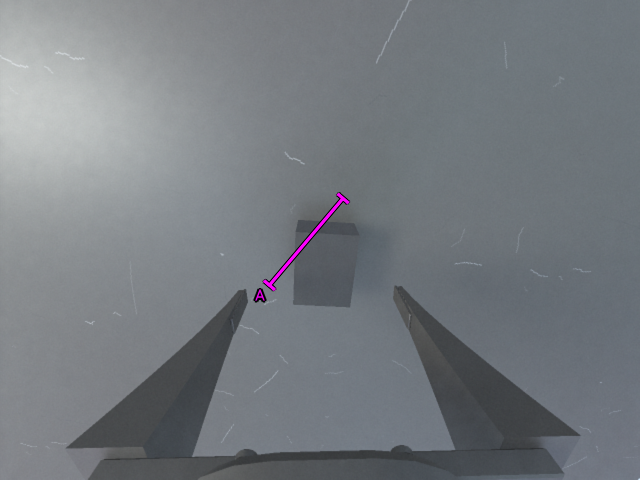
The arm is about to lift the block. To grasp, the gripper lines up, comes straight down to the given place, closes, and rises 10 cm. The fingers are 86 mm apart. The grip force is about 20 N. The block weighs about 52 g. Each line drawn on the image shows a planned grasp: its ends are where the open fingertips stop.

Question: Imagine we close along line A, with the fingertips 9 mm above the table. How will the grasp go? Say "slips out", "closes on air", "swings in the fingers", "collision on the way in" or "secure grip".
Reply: slips out
